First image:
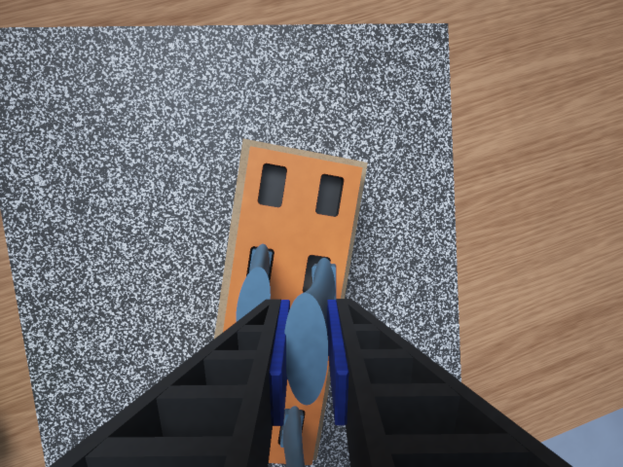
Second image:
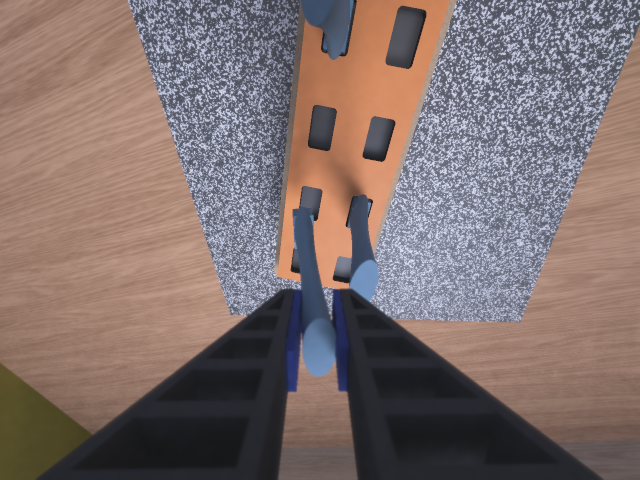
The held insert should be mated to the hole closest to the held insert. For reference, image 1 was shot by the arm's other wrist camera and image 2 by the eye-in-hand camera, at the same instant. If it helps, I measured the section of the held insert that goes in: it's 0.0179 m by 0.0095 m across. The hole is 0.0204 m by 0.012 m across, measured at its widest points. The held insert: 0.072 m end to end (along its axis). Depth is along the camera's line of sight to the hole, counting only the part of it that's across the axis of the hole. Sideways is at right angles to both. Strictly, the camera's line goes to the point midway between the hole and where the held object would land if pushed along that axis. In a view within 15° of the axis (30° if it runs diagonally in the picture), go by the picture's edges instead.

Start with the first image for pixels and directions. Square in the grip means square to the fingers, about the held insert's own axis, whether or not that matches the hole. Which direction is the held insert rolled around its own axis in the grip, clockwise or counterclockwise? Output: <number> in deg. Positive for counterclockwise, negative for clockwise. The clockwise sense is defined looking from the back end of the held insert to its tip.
0.2

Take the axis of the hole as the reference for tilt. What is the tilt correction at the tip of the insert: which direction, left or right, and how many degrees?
Left, 13.1°

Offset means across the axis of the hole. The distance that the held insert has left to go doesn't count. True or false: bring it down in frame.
True

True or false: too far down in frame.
False

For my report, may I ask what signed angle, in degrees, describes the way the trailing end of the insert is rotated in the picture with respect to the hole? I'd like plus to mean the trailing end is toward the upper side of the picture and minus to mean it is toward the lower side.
+2.0°

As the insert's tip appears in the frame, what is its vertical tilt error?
Tip tilted down

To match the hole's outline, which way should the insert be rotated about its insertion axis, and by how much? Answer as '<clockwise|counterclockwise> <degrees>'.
clockwise 9.6
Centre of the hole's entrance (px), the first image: (316, 275)
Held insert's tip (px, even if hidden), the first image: (325, 283)
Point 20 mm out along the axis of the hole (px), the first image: (323, 284)
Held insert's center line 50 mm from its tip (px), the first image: (315, 317)
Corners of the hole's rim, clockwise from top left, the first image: (308, 254), (331, 257), (324, 296), (301, 293)
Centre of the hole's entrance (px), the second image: (309, 204)
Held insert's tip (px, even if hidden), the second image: (302, 224)
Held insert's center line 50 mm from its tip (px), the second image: (311, 292)
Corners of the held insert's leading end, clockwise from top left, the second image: (292, 208), (311, 208), (311, 238), (294, 239)
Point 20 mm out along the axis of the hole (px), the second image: (304, 218)
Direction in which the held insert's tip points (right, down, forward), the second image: [-0.12, -0.51, 0.85]
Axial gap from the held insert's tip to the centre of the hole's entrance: 24.5 mm
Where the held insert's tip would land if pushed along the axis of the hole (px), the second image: (309, 205)
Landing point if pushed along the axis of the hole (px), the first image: (316, 273)
